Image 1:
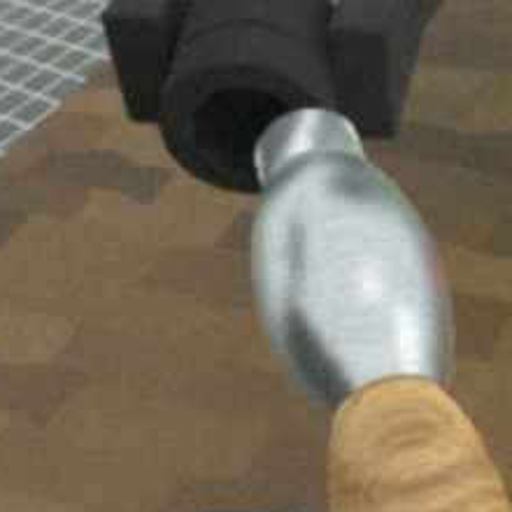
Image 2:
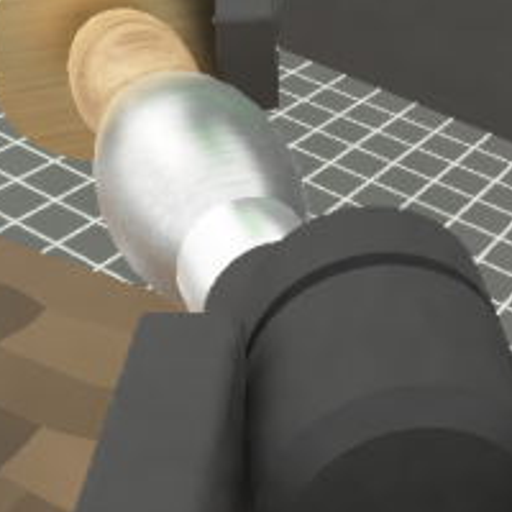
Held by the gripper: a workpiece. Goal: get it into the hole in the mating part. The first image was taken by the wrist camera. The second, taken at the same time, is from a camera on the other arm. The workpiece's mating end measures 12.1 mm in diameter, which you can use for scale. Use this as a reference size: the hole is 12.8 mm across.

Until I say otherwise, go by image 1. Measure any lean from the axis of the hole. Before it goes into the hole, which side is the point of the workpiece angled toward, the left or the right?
It's angled toward the left.

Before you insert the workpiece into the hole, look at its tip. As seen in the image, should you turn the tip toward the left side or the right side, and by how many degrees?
The right side, 15 degrees

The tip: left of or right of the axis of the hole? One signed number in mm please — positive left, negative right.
-7

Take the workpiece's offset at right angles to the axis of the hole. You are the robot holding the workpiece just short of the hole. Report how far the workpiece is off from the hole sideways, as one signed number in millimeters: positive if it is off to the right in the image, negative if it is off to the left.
+7 mm
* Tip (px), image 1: [306, 148]
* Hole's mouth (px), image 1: [245, 132]
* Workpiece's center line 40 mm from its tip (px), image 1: [391, 419]
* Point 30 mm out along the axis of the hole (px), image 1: [210, 324]
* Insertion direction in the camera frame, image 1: [-0.04, -0.66, 0.75]
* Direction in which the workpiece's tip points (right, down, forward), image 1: [-0.30, -0.64, 0.70]
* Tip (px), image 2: [269, 303]
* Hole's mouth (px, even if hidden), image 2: [362, 313]
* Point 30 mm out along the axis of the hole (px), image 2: [324, 145]
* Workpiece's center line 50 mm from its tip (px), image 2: [136, 82]
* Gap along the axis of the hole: 3 mm
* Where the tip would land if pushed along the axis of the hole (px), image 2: [272, 324]
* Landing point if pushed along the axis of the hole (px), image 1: [308, 132]
